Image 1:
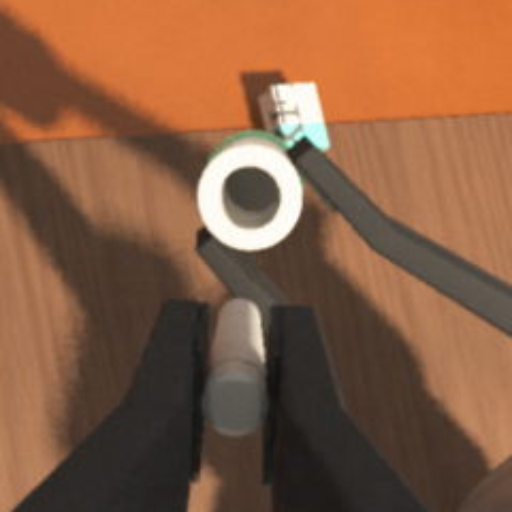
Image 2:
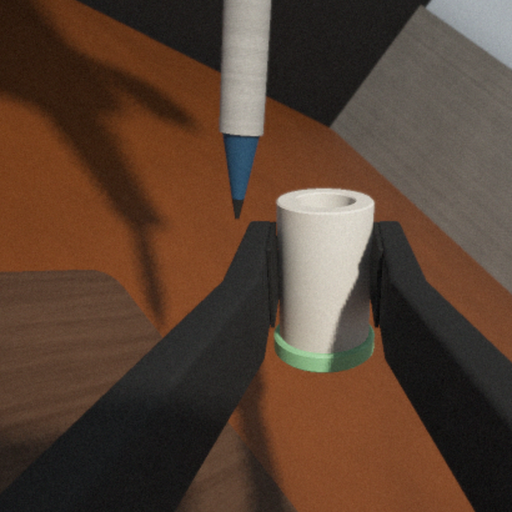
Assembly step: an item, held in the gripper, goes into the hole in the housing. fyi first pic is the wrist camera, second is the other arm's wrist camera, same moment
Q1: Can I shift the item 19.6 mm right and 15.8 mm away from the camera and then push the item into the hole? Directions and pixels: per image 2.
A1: No. Tilt the item's tail end 5.3° left and 2.0° towards the camera, pivoting on its leading end. Then make that move, and push it straight in.
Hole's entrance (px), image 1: [249, 197]
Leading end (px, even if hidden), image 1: [239, 308]
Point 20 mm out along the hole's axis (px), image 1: [245, 208]
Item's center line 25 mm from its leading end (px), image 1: [239, 323]
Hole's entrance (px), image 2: [325, 199]
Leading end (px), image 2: [237, 218]
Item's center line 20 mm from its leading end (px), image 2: [241, 120]
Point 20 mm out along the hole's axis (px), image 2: [326, 112]
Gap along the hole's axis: 0.2 mm
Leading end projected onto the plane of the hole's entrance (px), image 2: [237, 219]
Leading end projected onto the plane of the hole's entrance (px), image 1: [239, 307]
